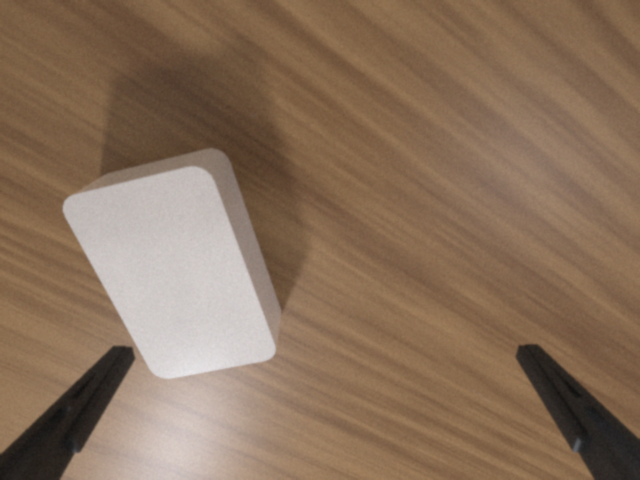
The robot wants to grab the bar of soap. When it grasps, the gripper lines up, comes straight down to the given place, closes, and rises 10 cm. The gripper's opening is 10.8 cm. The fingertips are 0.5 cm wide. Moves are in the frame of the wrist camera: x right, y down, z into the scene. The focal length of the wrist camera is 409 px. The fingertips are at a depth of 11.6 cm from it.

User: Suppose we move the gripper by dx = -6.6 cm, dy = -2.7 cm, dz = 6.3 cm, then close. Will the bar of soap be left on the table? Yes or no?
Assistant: No

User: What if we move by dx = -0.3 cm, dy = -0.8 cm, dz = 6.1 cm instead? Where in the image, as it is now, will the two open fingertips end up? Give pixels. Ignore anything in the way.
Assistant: (192, 294) and (442, 293)

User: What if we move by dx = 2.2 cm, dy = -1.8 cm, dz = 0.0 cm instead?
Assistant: (211, 287) and (593, 285)

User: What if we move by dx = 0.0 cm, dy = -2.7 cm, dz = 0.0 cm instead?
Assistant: (134, 256) and (516, 254)
